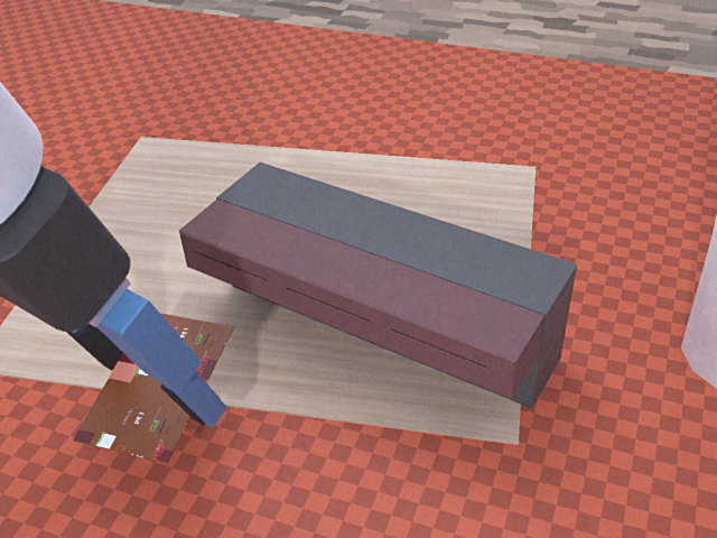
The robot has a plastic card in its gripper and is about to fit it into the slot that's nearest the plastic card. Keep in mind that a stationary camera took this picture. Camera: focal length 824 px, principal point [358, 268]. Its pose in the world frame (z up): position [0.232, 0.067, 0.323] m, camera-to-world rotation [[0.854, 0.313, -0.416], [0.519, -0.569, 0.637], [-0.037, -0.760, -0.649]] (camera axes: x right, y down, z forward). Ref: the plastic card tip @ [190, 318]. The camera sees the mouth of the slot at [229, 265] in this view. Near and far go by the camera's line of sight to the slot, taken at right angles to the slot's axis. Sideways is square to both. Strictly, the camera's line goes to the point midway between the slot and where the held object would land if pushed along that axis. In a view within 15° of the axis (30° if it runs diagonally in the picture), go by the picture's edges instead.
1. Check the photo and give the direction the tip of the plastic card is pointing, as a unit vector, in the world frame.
[-0.24, 0.96, 0.15]
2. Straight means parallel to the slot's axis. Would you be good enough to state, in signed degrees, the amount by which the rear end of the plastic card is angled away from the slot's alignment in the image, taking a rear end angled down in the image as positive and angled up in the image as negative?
+16.3°
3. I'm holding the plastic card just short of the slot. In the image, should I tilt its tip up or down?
Down
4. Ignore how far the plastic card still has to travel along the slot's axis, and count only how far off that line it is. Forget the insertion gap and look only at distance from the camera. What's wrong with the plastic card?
Too far from the camera.
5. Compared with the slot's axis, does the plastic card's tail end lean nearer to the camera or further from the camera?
nearer
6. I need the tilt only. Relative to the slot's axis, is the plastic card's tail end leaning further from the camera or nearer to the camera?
nearer
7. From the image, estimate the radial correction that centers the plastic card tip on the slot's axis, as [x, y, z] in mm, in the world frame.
[0.2, 0.0, 11.3]
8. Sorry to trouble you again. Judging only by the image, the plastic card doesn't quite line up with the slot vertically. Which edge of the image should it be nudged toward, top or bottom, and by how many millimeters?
Top, 7.1 mm
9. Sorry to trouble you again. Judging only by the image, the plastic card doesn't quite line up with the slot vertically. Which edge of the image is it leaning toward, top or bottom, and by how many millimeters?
Bottom, 7.1 mm
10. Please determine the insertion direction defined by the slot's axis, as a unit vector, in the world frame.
[0.00, 1.00, 0.00]
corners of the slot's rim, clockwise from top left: [194, 251], [265, 279], [265, 281], [194, 253]
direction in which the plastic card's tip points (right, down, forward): [0.29, -0.74, 0.61]
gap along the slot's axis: 37.6 mm
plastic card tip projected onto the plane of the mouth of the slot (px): [231, 280]
